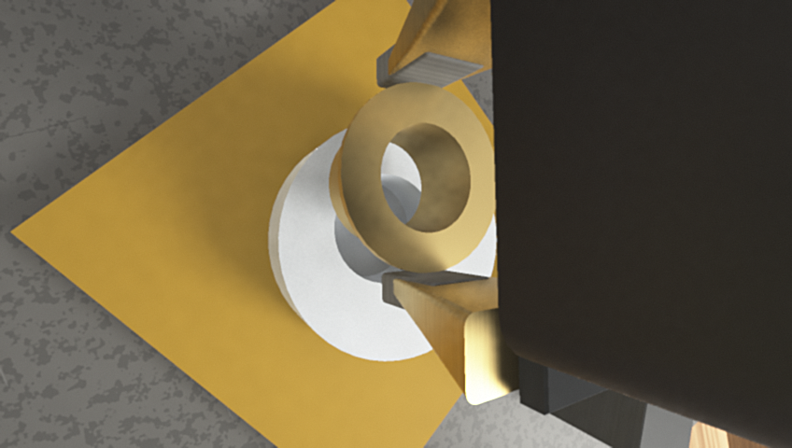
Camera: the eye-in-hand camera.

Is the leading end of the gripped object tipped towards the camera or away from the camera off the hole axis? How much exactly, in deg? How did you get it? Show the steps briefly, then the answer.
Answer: If it were straight, the gripped object would be seen about 25° from end-on
It's seen about 30° from end-on
Its tail end leans 30 - 25 = 5° away from the camera, so its leading end points towards the camera
Answer: Towards, 5 degrees

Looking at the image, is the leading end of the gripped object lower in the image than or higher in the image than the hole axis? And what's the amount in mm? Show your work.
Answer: Leading end at (383, 186), hole at (386, 228)
Gap along the axis ≈ 12.3 mm
Pushed straight in, it lands at (369, 189)
Its miss has a component of 40.3 px up in the image
Scale that way ≈ 2.74 px/mm
Offset = 40.3 / 2.74 = 14.7 mm
Answer: Higher, 14.7 mm

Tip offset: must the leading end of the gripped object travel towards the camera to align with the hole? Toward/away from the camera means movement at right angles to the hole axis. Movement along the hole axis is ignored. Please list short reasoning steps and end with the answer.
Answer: Leading end at (383, 186), hole at (386, 228)
Gap along the axis ≈ 12.3 mm
Pushed straight in, it lands at (369, 189)
Its miss has a component of 12.8 px towards the camera
Scale that way ≈ 2.52 px/mm
Offset = 12.8 / 2.52 = 5.1 mm
Answer: No
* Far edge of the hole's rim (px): (433, 222)
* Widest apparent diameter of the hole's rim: 109 px
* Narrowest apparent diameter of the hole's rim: 99 px
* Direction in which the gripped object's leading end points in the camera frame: [-0.50, 0.02, 0.86]
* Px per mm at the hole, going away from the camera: 2.5
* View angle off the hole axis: 25 degrees
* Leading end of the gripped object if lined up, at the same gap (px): (402, 228)
